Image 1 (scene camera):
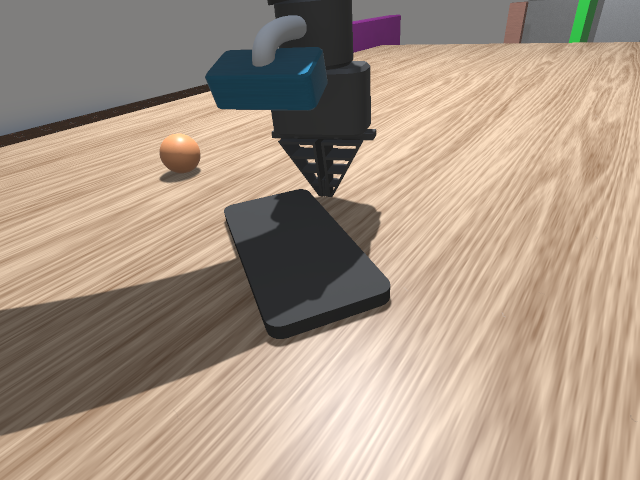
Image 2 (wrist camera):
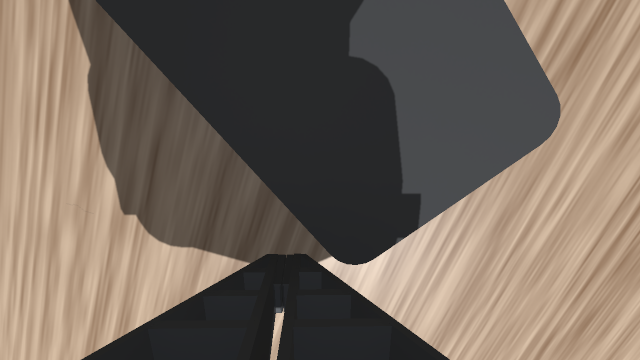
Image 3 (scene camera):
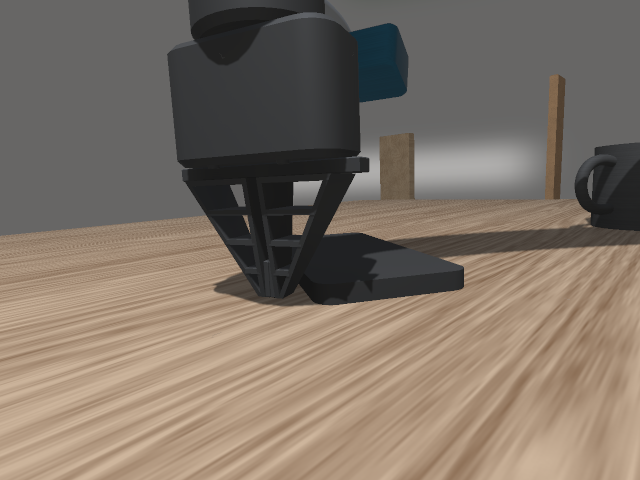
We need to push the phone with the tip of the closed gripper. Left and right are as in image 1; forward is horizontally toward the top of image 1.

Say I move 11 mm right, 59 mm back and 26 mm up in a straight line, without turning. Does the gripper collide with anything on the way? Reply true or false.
false
